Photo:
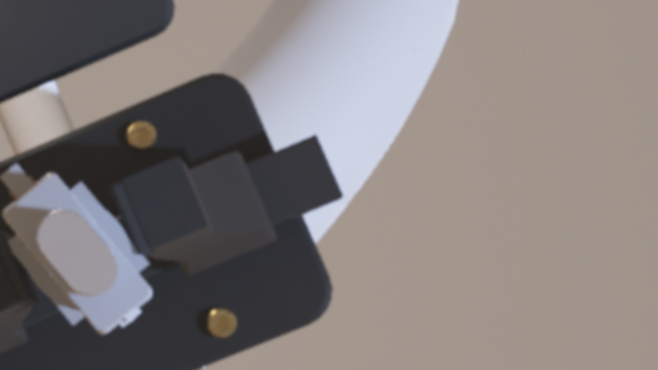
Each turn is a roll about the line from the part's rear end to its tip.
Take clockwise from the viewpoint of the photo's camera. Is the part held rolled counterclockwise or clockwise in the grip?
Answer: counterclockwise
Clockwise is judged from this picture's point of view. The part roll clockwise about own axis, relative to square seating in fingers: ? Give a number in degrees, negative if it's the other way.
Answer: -17
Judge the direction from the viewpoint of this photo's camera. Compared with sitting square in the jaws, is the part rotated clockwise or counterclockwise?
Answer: counterclockwise
